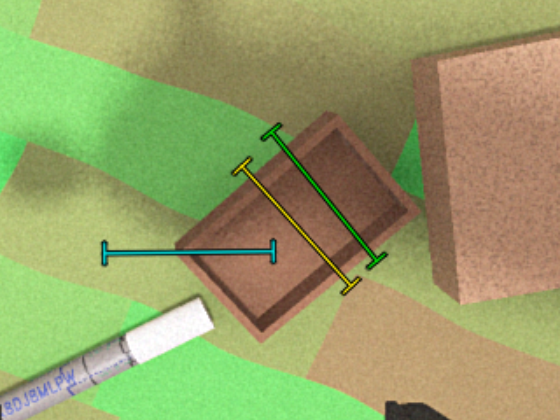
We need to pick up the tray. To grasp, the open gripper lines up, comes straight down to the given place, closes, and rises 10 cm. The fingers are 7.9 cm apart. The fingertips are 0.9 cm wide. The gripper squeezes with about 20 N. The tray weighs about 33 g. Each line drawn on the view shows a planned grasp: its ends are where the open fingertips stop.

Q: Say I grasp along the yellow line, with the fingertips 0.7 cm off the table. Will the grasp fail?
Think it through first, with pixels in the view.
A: Open fingertips: (241, 166) and (351, 286)
Way in: clear.
The fingers overlap it by 1.3 cm from their tips.
Width at the pads: 5.8 cm
Once gripped, the pads press on it head-on.
Weight: about 33 g
Center of mass: (291, 226), 0.2 cm horizontally from the middle of where it's gripped
The pads can hold that.
Answer: No.
